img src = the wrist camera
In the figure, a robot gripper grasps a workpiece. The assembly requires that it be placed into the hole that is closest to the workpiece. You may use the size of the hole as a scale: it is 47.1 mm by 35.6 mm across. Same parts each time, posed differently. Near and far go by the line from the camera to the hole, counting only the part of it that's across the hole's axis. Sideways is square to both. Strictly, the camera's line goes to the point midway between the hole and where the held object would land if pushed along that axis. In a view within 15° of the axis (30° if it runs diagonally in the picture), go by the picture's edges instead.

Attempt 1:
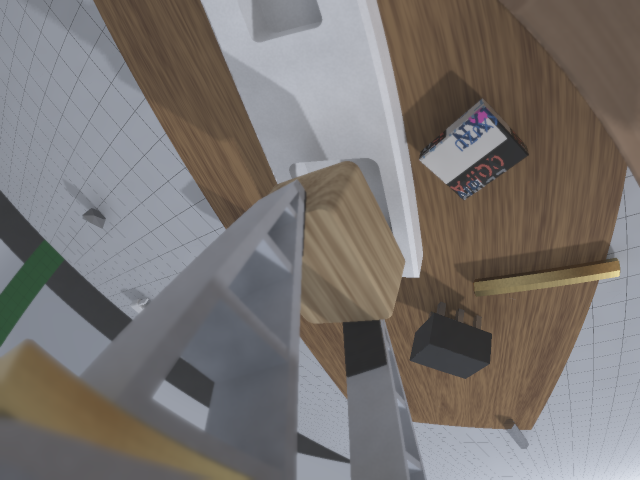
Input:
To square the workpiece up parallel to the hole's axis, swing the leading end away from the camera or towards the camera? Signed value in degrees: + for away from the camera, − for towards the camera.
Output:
-4.1
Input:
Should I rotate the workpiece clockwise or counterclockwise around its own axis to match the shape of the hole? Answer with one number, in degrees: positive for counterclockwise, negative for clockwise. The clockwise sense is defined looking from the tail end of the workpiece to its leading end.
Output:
-14.5
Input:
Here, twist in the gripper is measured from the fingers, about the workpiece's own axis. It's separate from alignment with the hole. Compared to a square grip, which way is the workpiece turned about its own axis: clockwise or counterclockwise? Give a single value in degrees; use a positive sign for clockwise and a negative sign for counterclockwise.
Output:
0.0

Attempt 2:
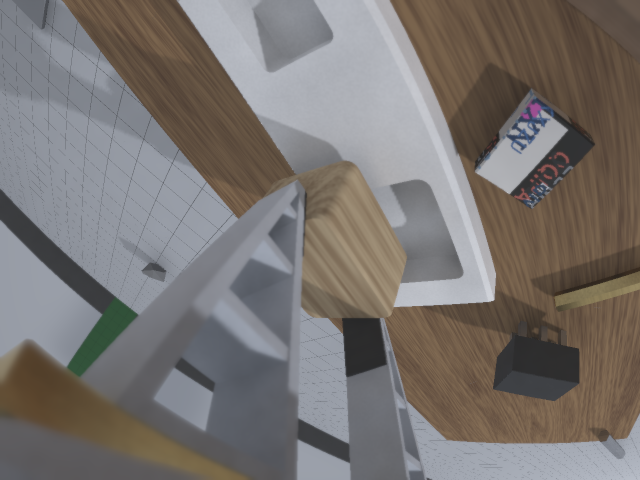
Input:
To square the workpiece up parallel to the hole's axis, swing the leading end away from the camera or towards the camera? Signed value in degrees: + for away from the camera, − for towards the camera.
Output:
0.9
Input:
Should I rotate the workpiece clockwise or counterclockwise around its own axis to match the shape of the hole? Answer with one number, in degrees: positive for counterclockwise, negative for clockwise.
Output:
0.0
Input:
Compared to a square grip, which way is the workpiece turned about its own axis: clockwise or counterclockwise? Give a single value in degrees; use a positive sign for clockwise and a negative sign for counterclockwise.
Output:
0.0

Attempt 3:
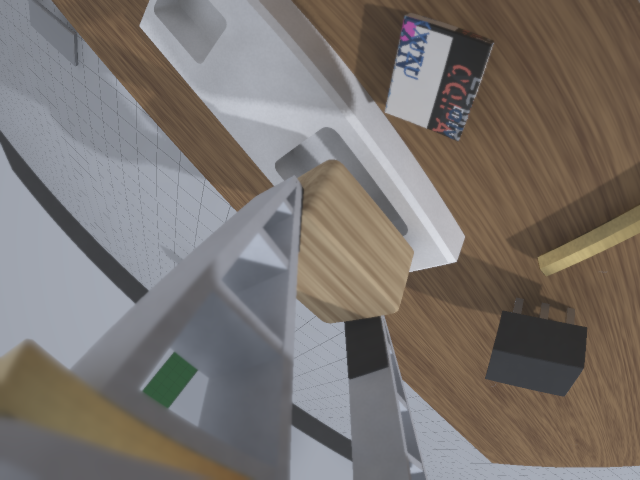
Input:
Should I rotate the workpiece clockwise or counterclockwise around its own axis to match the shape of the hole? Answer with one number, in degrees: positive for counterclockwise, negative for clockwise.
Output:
1.6
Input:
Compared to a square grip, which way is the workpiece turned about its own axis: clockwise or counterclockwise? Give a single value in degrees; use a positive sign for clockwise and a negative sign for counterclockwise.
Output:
-11.8
